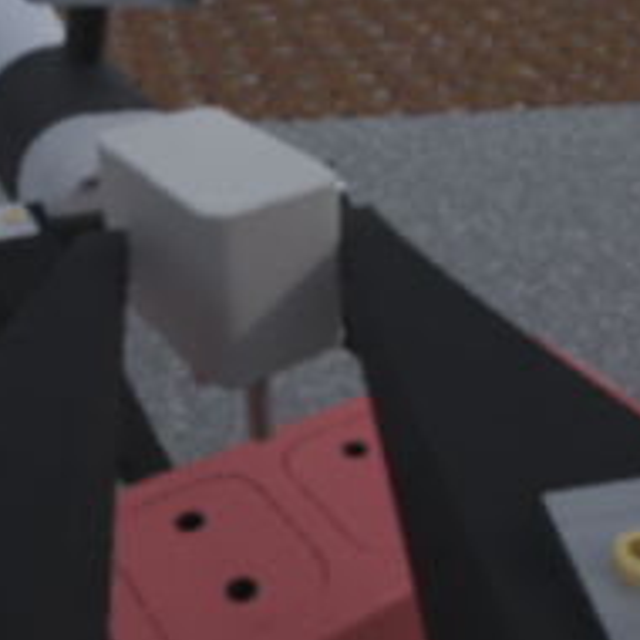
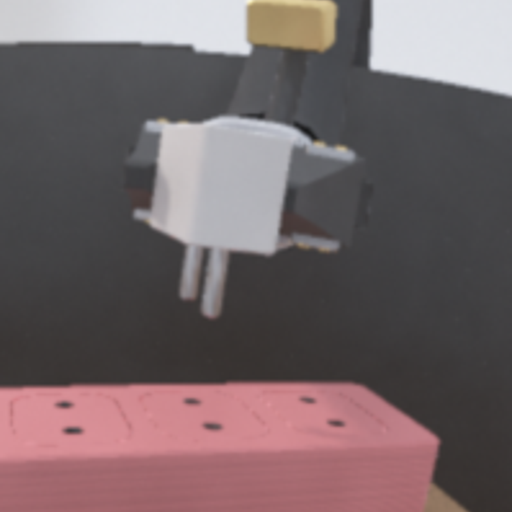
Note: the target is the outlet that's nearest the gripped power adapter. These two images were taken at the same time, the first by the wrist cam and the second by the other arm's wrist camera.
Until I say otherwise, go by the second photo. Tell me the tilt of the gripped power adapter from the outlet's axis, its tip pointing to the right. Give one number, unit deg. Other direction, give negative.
-3

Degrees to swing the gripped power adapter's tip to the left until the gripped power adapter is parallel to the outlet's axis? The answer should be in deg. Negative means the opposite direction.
-3

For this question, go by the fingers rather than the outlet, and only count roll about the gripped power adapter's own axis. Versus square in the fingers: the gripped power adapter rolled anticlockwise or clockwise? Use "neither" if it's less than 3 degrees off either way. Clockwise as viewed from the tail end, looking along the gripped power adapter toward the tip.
Anticlockwise

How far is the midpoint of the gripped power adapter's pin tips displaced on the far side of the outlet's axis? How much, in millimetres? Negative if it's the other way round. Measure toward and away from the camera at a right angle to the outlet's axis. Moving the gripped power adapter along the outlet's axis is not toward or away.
-0.3

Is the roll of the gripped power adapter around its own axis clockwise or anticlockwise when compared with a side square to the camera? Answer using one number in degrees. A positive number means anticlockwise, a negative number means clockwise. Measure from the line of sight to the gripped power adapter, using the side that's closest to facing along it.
19

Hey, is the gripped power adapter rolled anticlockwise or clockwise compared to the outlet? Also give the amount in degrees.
Anticlockwise, 1 degree
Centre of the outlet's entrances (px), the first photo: (214, 554)
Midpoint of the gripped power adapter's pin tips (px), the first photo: (231, 406)
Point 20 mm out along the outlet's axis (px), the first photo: (213, 456)
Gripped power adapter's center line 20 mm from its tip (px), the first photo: (223, 299)
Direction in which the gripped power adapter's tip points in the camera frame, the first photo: [0.01, 0.94, 0.35]
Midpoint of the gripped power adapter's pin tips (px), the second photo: (198, 306)
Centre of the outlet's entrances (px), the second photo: (201, 413)
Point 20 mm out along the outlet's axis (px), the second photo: (208, 340)
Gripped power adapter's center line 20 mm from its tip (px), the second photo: (209, 228)
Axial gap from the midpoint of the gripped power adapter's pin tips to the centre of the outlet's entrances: 28.9 mm
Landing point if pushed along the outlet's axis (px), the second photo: (189, 412)
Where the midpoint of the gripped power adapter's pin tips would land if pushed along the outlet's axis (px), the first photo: (233, 548)

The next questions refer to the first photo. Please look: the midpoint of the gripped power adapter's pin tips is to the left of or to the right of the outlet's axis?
Right

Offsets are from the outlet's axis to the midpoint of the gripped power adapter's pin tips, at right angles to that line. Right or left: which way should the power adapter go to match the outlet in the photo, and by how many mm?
Left, 3.1 mm

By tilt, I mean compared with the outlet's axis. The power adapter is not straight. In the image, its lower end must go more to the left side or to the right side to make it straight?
left

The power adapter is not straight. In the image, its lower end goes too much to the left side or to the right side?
right
